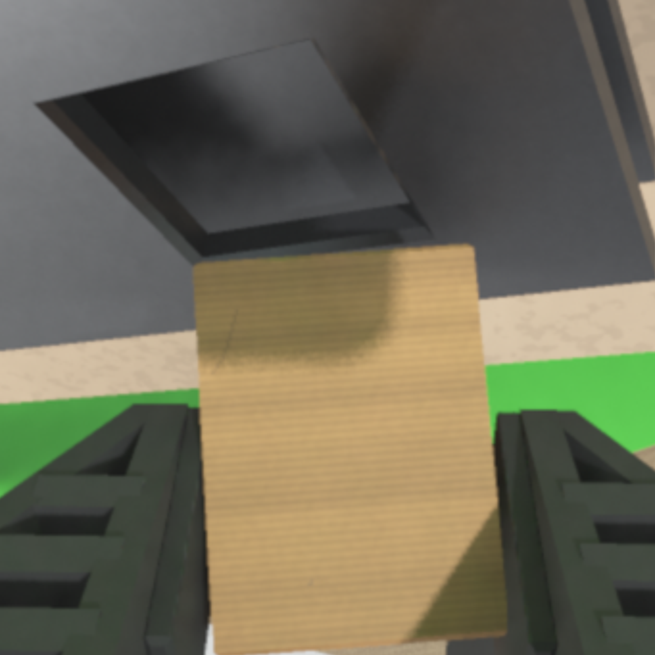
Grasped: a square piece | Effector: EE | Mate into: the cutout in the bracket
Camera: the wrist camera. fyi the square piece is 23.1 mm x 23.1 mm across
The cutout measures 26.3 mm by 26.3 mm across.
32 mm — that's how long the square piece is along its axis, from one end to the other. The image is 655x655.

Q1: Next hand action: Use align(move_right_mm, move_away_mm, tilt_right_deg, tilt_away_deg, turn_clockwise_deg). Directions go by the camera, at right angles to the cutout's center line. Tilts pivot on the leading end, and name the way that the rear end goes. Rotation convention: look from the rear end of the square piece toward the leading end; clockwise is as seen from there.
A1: align(-10.0, -1.4, -14, -17, -25)
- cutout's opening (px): (245, 174)
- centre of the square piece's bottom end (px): (334, 284)
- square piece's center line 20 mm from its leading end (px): (350, 499)
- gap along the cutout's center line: 9.1 mm
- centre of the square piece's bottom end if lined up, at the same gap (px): (228, 255)
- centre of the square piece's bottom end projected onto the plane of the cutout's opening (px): (347, 204)
